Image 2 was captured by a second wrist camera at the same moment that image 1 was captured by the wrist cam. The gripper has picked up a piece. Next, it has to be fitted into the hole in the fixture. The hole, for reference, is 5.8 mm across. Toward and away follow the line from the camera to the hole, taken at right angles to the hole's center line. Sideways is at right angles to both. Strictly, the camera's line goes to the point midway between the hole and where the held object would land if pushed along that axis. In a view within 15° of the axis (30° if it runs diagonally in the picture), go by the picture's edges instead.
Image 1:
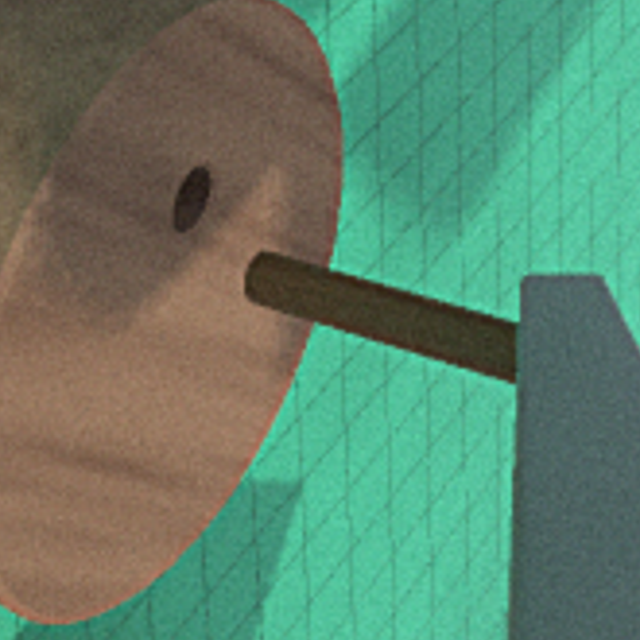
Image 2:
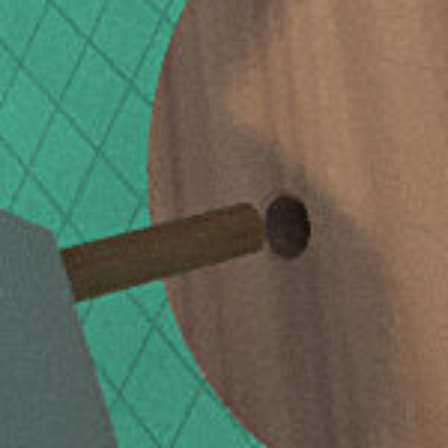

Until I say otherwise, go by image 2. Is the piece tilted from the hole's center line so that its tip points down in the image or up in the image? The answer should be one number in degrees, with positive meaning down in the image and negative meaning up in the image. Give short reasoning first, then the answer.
Tip at [247, 228]
20 mm back along its center line: [72, 274]
If it were straight, that would be at [79, 225]
The difference has a component of 49.4 px down in the image
At about 13.04 px/mm, that's 49.4 / 13.04 = 3.8 mm
Its rear end leans asin(3.8 / 20) = 11° that way, so its tip points up in the image
Answer: -11
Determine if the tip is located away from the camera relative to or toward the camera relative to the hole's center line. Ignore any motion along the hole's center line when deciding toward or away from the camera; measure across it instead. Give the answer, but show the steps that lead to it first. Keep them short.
Image 2: tip at [247, 228], hole at [283, 226]
Image 1: tip at [261, 277], hole at [195, 201]
Let g be the gap along the axis, d the offset away from image 2's camera, and s the offset downward in image 2
s ≈ 0.2 mm
In image 2 it looks 3.2 mm out along the axis: 0.67 g + 0.75 d = 3.2
In image 1 it looks 3.6 mm across the axis (down is positive): -0.99 d - 0.15 s = 3.6
Solving: g = 8.9 mm, d = -3.7 mm
Answer: Toward
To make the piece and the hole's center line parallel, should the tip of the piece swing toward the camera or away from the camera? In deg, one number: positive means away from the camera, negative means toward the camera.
4
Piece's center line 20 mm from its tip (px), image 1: [456, 335]
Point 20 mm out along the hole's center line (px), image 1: [392, 282]
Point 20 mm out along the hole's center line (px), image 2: [128, 224]
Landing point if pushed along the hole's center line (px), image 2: [313, 229]
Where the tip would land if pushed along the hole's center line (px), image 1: [176, 241]
